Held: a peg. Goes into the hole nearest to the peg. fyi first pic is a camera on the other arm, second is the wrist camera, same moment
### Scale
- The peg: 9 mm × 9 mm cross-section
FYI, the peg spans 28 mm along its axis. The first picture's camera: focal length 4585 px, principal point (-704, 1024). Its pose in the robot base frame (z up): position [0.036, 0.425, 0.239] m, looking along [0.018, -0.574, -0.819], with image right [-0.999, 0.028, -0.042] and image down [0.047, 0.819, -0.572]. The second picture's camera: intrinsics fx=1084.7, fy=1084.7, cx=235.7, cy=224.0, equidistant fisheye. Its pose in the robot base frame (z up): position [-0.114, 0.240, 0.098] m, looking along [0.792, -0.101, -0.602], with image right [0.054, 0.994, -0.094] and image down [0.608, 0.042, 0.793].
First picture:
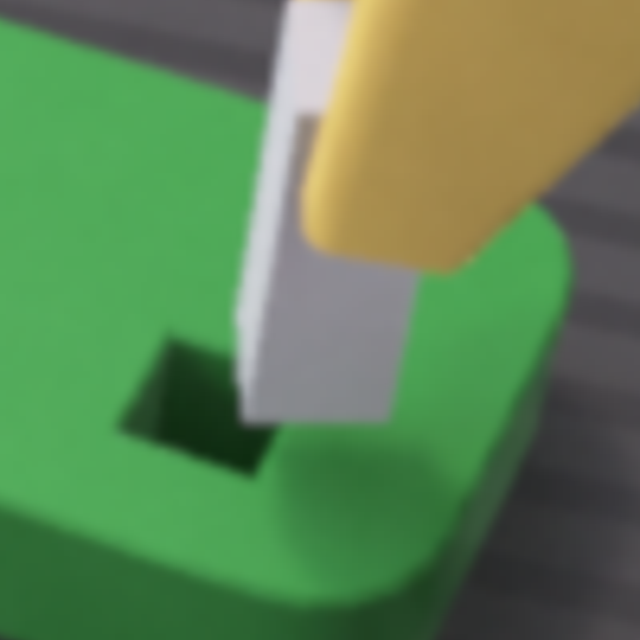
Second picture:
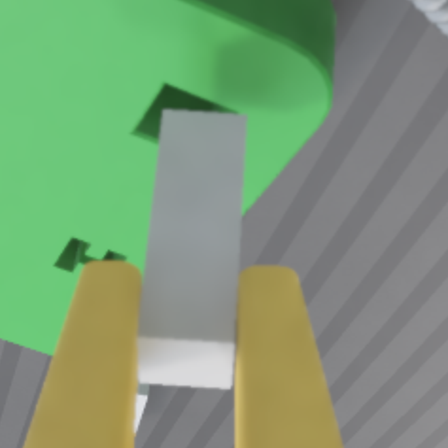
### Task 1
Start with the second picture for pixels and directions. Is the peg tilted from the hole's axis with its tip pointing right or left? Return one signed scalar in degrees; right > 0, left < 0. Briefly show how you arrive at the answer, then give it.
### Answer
Tip at (204, 139)
20 mm back along its center line: (191, 293)
If it were straight, that would be at (181, 290)
The difference has a component of 9.7 px right
At about 10.11 px/mm, that's 9.7 / 10.11 = 1.0 mm
Its rear end leans asin(1.0 / 20) = 3° that way, so its tip points left
So: -3

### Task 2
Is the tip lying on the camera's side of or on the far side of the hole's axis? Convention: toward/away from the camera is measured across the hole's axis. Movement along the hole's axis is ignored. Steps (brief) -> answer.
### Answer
The second picture: tip at (204, 139), hole at (185, 124)
The first picture: tip at (312, 367), hole at (213, 403)
Let g be the gap along the axis, d the offset away from the second picture's camera, and s the offset to the right in the second picture
s ≈ 2.4 mm
In the second picture it looks 1.3 mm out along the axis: 0.74 g + 0.67 d - 0.01 s = 1.3
In the first picture it looks 5.7 mm across the axis (right is positive): -1.0 d + 0.08 s = 5.7
Solving: g = 6.8 mm, d = -5.5 mm
So: camera's side

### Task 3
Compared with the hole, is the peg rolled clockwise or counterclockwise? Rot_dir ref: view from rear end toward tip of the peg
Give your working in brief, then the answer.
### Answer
Across its tip, its midline runs from (163, 136) to (245, 142)
Matched to the hole, that would run from (166, 126) to (241, 152)
So it's rolled about 24° counterclockwise
So: counterclockwise

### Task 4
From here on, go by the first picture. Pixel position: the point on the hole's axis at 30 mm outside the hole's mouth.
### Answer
(274, 63)

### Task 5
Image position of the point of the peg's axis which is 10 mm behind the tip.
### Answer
(331, 261)

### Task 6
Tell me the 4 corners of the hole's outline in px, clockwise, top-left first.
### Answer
(172, 333), (307, 378), (255, 475), (118, 428)

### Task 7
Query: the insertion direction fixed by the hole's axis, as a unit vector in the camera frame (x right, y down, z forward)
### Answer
[0.04, 0.57, 0.82]

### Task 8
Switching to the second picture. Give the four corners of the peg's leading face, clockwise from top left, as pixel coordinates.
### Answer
(163, 109), (247, 114), (243, 167), (164, 162)

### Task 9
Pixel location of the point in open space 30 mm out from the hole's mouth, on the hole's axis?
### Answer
(149, 342)

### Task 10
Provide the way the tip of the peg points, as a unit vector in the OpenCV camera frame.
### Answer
[0.05, -0.81, 0.59]

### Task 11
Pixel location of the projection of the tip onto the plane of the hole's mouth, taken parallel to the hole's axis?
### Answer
(211, 95)

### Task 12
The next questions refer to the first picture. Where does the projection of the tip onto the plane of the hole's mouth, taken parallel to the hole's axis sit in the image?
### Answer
(297, 438)

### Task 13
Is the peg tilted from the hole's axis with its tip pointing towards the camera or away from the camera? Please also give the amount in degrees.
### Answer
away, 3°

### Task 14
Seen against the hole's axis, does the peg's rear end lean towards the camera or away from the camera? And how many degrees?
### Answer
towards, 3°
